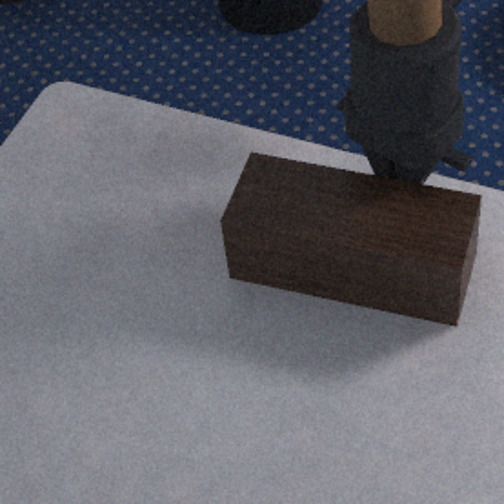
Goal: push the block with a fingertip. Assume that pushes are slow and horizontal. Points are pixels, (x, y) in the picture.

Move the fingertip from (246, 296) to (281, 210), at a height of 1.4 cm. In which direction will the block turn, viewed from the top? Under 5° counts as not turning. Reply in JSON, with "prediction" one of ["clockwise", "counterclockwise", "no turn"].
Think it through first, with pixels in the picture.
In the picture, it goes mostly up.
The center of mass is at (352, 237). Projected to the push's height, it's at (352, 251).
The push's line passes left of the center of mass.
Pushing up, left of the center of mass, turns it clockwise.
Answer: {"prediction": "clockwise"}
